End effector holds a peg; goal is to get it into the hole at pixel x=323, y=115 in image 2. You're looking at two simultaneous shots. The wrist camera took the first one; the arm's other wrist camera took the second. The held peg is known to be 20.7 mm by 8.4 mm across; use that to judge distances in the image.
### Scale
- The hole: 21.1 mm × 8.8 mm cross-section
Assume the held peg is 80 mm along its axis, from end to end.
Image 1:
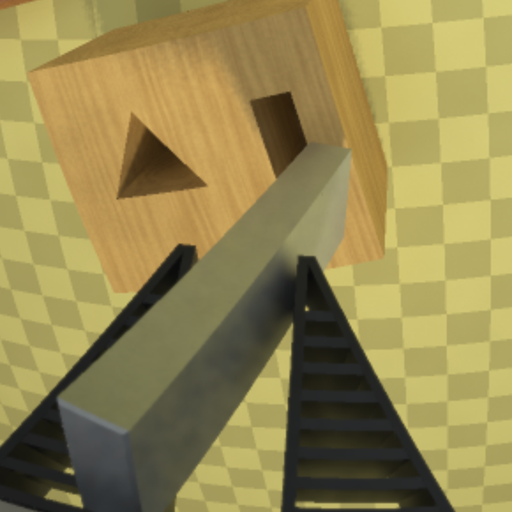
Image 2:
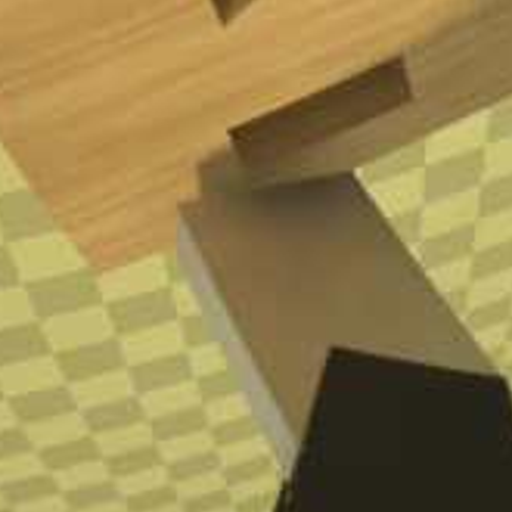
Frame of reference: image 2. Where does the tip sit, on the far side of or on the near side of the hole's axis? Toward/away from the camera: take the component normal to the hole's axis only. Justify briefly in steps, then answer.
Image 2: tip at [263, 212], hole at [323, 115]
Image 1: tip at [328, 189], hole at [284, 142]
Let g be the gap along the axis, d the offset away from image 2's camera, and s the offset to the right in image 2
s ≈ -11.0 mm
In image 2 it looks 6.8 mm out along the axis: 0.8 g + 0.6 d + 0.03 s = 6.8
In image 1 it looks 5.8 mm out along the axis: 0.41 g - 0.59 d - 0.69 s = 5.8
Solving: g = 4.4 mm, d = 6.1 mm
Answer: Far side
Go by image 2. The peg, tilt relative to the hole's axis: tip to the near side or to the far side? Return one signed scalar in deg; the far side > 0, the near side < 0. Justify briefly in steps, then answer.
Tip at [263, 212]
10 mm back along its center line: [296, 270]
If it were straight, that would be at [296, 281]
The difference has a component of 8.7 px to the near side
At about 4.75 px/mm, that's 8.7 / 4.75 = 1.8 mm
Its rear end leans asin(1.8 / 10) = 10° that way, so its tip points to the far side
Answer: 10
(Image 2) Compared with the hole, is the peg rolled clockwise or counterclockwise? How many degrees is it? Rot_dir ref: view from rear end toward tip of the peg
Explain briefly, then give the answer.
Across its tip, its midline runs from [179, 228] to [344, 195]
Matched to the hole, that would run from [185, 249] to [341, 174]
So it's rolled about 20° clockwise
Answer: 20° clockwise
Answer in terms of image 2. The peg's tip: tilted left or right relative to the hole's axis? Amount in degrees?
4° left
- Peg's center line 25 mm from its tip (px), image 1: [284, 250]
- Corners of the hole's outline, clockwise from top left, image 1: [249, 100], [290, 91], [320, 182], [279, 190]
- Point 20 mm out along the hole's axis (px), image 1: [266, 183]
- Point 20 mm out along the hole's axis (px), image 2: [399, 251]
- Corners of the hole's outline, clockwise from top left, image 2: [226, 129], [402, 53], [413, 100], [246, 173]
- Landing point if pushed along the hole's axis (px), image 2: [250, 183]
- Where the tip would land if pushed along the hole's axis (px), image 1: [330, 180]
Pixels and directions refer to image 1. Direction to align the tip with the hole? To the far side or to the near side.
Near side
